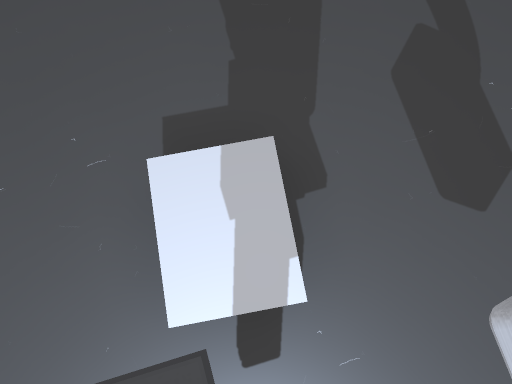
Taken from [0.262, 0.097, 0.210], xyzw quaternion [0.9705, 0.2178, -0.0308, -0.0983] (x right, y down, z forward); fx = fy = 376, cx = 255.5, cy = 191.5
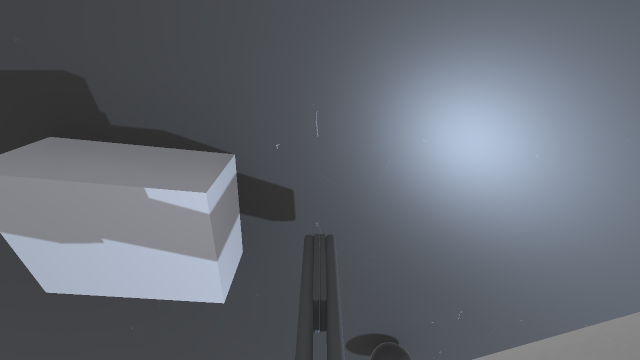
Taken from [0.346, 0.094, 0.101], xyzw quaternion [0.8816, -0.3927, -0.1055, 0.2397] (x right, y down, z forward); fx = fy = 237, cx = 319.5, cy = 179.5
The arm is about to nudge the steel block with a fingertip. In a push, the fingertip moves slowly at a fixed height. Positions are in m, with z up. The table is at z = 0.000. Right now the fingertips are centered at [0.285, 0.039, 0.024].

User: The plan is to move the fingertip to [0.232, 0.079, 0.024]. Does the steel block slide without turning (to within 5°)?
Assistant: No

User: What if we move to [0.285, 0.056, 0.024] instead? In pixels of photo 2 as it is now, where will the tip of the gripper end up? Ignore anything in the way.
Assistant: [290, 230]
